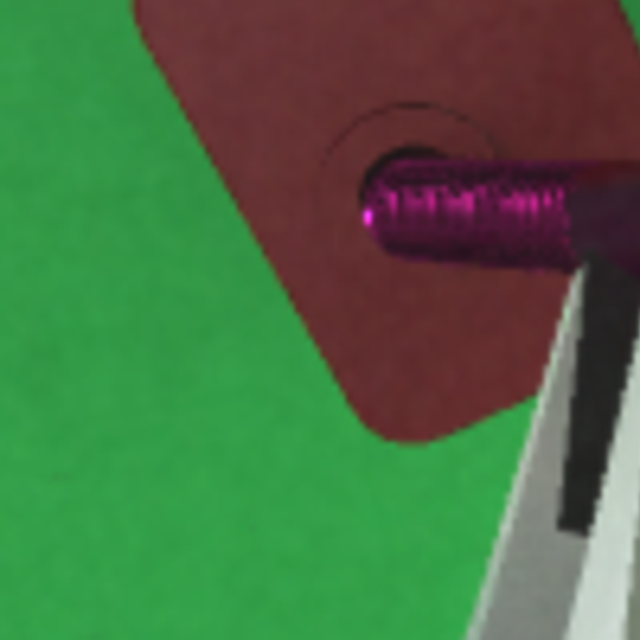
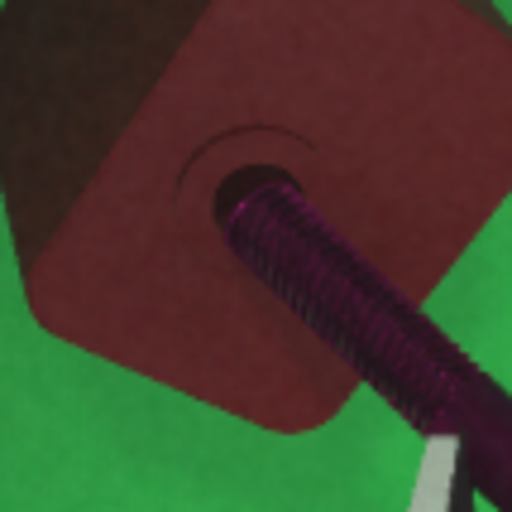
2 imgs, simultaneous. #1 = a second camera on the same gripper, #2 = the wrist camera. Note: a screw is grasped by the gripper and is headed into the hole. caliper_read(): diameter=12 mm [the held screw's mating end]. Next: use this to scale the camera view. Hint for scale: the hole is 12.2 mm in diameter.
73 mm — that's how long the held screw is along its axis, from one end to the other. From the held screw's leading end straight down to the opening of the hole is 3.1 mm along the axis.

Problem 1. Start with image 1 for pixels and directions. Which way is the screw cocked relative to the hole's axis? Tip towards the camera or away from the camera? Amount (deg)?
Away, 14°
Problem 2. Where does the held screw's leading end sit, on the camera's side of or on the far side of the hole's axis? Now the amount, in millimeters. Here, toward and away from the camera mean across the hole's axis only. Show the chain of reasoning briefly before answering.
Image 1: tip at [408, 209], hole at [413, 195]
Image 2: tip at [257, 215], hole at [259, 205]
Let g be the gap along the axis, d the offset away from image 1's camera, and s the offset to the right in image 1
s ≈ -0.9 mm
In image 1 it looks 1.5 mm out along the axis: 0.33 g + 0.94 d + 0.01 s = 1.5
In image 2 it looks 1.0 mm out along the axis: 0.51 g + 0.23 d + 0.83 s = 1.0
Solving: g = 3.2 mm, d = 0.5 mm
So: Far side, 0.5 mm
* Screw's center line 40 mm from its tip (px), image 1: [619, 218]
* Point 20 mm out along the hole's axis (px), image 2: [295, 285]
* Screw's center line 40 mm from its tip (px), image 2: [469, 419]
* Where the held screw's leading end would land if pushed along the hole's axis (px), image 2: [252, 203]
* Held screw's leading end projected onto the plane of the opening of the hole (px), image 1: [406, 200]
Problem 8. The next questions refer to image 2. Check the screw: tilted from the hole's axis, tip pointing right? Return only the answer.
No
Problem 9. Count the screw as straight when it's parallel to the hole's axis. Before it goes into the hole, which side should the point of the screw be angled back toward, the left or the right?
It should be angled back toward the right.
